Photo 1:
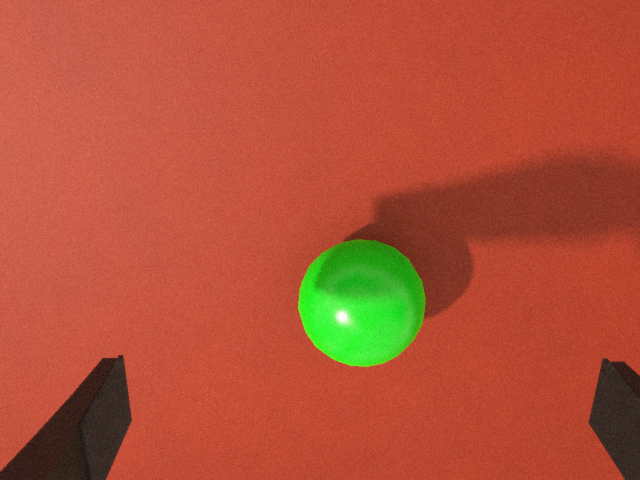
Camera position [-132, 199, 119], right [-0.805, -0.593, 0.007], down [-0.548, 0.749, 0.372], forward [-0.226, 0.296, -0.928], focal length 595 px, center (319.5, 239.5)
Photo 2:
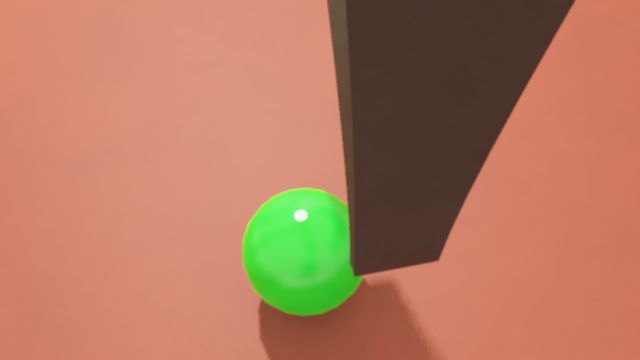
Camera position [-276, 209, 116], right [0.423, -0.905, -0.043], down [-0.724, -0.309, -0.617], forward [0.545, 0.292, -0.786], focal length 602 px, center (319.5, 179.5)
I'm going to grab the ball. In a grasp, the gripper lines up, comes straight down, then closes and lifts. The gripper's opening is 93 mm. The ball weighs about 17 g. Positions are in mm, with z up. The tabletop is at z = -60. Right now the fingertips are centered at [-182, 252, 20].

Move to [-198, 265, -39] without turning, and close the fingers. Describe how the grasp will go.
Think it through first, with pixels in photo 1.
Open fingertips: [209, 325] and [515, 327]
Their height above the table: 21 mm
Way in: clear.
The fingers overlap it by 17 mm from their tips.
Width at the pads: 37 mm
Once gripped, the pads press on it about 10° from head-on.
Weight: about 17 g
Center of mass: [361, 302], 7 mm horizontally from the middle of where it's gripped
The pads can hold that.
Answer: It's held firmly, and lifts cleanly.

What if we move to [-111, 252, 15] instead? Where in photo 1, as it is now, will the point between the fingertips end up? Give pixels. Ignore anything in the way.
[48, 178]

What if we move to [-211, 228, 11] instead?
[535, 357]

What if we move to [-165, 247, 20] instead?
[309, 326]

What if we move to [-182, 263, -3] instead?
[327, 360]

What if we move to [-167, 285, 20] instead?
[208, 459]
